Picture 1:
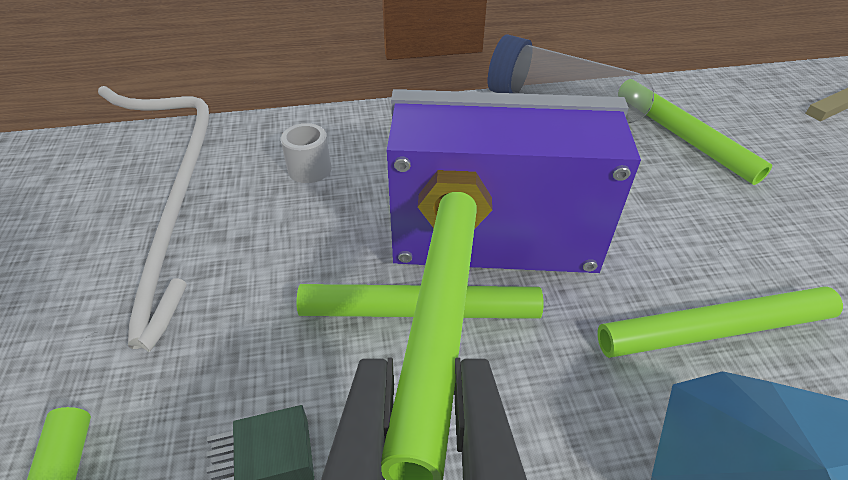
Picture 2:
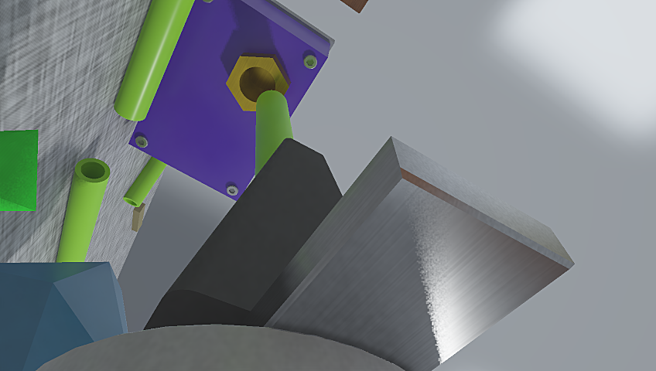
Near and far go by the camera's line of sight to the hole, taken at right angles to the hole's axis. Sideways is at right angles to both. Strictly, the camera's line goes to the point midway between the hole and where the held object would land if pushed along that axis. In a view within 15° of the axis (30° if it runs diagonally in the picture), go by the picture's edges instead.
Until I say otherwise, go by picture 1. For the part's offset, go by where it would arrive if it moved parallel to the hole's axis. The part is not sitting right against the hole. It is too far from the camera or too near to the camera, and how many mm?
Too near to the camera, by 9.3 mm.

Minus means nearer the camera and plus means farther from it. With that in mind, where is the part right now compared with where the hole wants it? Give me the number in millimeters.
-9.3 mm

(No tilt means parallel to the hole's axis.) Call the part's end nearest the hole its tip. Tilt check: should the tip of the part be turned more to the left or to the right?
left

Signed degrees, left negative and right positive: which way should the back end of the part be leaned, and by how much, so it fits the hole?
+4.8°

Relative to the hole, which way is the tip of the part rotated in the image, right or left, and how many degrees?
Right, 4.8 degrees

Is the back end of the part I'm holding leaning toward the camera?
Yes.

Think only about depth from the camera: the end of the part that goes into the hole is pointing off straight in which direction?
Away from the camera

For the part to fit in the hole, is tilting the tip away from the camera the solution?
No

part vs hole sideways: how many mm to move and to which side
1.0 mm, left
